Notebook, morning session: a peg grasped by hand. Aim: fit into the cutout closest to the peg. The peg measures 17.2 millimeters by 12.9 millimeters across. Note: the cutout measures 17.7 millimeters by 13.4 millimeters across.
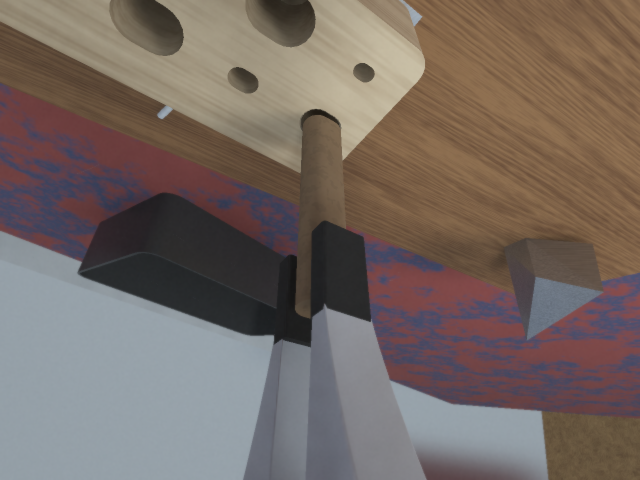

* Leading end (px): (321, 130)
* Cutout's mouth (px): (320, 126)
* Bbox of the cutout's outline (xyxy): [300, 110, 339, 140]
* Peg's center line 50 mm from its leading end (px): (322, 218)
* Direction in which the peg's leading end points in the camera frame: [0.00, -0.80, 0.61]
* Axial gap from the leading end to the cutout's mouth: 2.1 mm
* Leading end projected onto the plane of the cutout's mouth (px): (321, 127)
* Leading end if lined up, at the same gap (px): (320, 128)

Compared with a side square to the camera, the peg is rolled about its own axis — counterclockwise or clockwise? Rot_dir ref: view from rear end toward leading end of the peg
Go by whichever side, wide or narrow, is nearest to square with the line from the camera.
Clockwise

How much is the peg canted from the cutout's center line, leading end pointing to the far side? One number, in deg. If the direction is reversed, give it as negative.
-1

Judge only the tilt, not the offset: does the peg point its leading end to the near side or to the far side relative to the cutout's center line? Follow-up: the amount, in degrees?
Near side, 1°

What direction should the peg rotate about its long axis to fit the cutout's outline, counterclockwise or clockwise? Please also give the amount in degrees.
Clockwise, 1°
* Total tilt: 1°
